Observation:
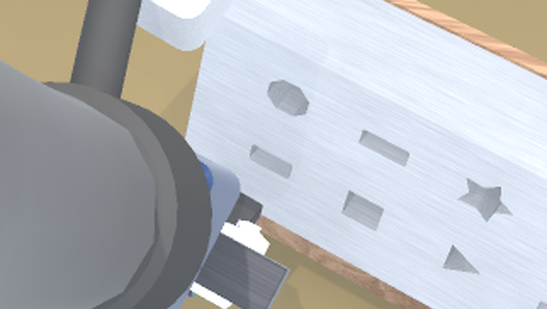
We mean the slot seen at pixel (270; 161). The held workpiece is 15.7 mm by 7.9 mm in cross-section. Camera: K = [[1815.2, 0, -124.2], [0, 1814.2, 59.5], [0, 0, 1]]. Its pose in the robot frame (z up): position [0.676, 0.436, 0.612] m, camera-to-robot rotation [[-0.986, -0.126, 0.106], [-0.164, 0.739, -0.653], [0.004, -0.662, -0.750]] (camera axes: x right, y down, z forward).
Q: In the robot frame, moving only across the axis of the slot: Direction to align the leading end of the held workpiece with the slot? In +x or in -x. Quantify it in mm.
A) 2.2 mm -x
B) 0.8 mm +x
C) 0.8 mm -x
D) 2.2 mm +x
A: A
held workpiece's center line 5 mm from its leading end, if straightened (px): x=236, y=209

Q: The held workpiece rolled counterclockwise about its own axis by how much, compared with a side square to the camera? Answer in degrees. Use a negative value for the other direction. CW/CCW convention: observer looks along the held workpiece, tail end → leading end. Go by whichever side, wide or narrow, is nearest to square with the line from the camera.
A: 16

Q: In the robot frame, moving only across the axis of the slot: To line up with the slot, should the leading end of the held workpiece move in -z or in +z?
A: +z
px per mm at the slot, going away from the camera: 1.7
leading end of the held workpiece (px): x=243, y=200

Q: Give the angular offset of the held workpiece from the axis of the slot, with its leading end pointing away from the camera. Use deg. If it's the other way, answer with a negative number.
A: 1
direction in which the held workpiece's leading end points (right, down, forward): [0.63, -0.57, 0.53]

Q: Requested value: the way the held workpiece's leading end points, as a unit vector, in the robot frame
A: [-0.49, -0.87, -0.02]
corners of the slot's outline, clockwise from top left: x=252, y=143, x=293, y=165, x=288, y=180, x=248, y=158

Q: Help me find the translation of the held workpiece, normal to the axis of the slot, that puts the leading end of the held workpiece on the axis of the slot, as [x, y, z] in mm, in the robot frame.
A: [-2.2, 1.2, 12.7]

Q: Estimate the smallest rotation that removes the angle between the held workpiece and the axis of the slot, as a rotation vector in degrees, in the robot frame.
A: [-1, 1, 2]

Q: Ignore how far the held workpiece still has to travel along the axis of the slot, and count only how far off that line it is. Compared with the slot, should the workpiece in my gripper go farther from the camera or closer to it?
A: It should go closer to the camera.

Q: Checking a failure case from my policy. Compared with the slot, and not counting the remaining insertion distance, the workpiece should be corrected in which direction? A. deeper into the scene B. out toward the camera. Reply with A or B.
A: B
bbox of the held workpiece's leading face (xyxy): [224, 183, 262, 216]

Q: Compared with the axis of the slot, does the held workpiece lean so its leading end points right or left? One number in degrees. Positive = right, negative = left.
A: 2
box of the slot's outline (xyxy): [248, 143, 293, 180]
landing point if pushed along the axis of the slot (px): x=258, y=180
